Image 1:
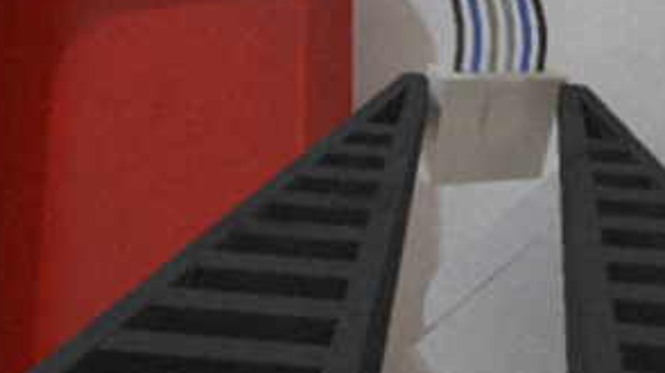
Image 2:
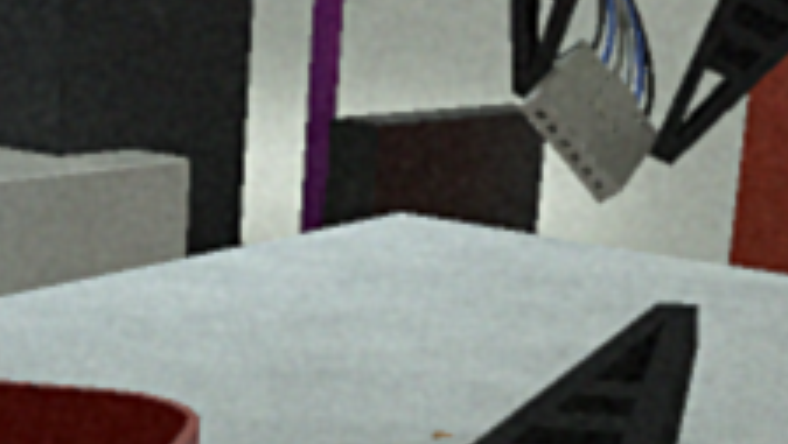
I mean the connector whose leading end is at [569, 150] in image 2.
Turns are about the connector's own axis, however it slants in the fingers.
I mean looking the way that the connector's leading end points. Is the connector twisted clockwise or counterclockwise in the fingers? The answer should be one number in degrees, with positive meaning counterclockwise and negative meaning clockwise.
29

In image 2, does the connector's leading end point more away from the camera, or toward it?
toward

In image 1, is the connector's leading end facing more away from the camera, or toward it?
away

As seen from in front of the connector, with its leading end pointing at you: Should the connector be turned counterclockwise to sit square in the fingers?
yes
